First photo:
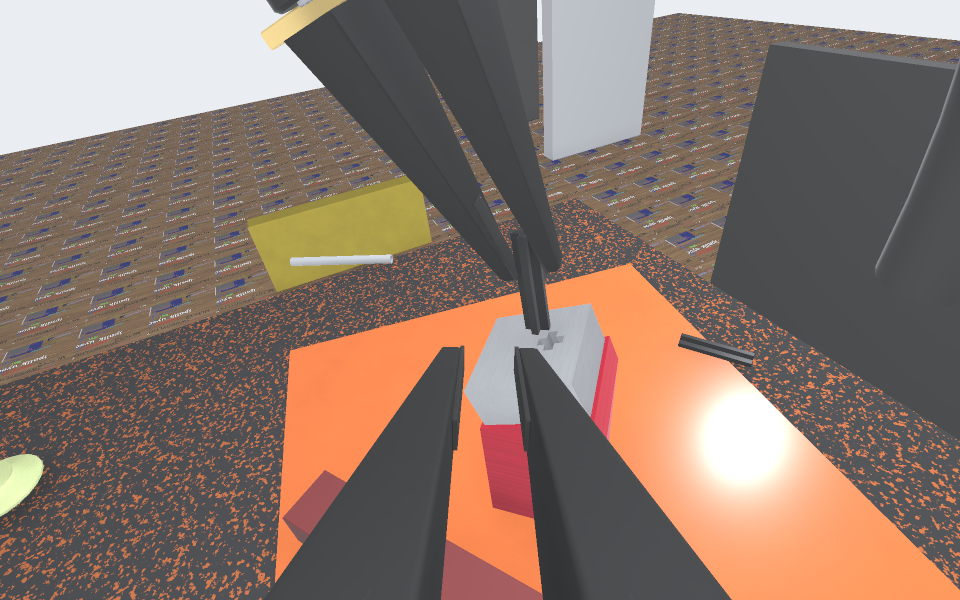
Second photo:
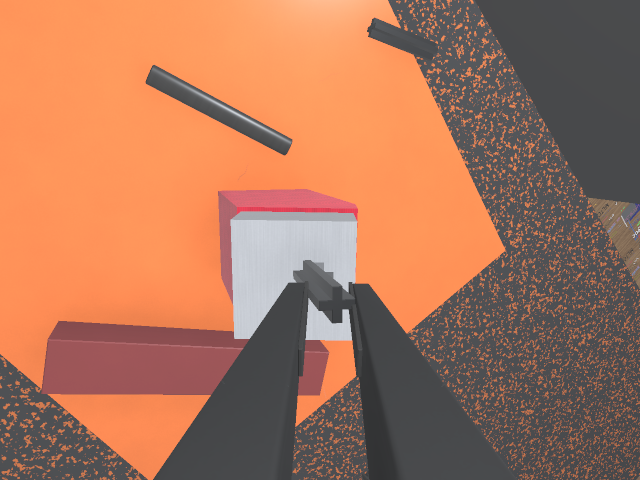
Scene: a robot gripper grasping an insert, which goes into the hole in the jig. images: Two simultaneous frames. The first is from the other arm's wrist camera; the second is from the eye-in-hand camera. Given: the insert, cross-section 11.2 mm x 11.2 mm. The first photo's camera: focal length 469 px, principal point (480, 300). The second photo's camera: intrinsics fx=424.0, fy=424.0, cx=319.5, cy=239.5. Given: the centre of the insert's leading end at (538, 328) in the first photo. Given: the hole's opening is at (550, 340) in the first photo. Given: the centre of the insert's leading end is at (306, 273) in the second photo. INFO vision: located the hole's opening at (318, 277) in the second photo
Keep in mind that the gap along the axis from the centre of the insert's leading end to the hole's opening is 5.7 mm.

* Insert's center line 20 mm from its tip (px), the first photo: (532, 291)
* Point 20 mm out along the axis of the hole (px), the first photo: (534, 307)
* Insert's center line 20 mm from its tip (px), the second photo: (317, 284)
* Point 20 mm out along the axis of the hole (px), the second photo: (317, 293)
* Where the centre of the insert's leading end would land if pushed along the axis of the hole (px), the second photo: (307, 269)
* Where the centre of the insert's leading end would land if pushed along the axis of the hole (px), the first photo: (542, 337)
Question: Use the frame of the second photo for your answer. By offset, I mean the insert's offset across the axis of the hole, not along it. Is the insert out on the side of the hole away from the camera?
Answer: No
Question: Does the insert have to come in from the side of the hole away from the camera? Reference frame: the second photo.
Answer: No
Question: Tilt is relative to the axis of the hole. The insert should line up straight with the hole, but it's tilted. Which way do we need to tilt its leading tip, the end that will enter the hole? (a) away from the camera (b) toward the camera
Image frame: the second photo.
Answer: b
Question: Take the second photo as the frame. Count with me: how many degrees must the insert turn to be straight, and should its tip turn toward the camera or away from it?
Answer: 7 degrees, toward the camera.
